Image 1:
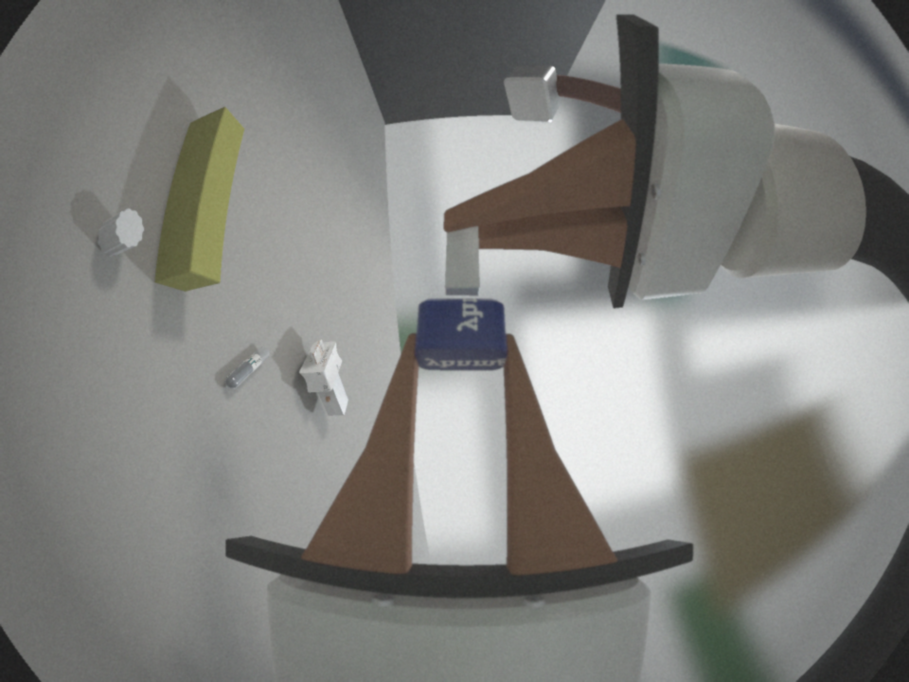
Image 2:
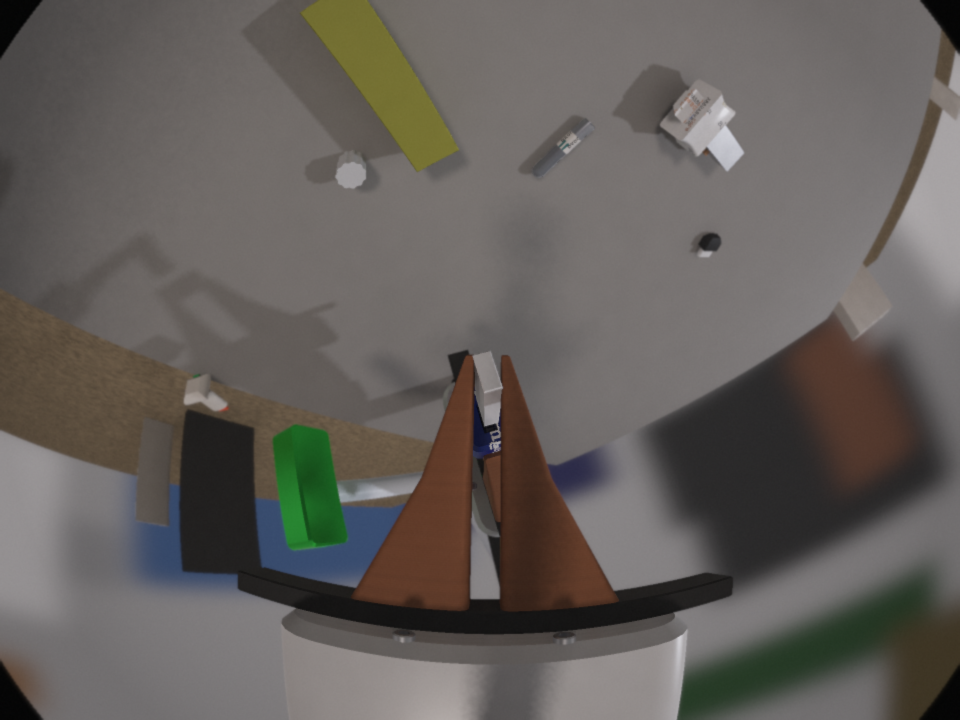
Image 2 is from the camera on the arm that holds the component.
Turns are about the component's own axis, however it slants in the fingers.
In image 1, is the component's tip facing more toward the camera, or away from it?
Toward

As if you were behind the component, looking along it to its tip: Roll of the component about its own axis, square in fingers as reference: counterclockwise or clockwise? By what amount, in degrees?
Counterclockwise, 17°

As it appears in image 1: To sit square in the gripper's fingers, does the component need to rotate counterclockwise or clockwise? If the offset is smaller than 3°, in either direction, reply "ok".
Counterclockwise

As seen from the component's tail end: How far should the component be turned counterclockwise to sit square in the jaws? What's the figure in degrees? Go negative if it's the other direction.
-17
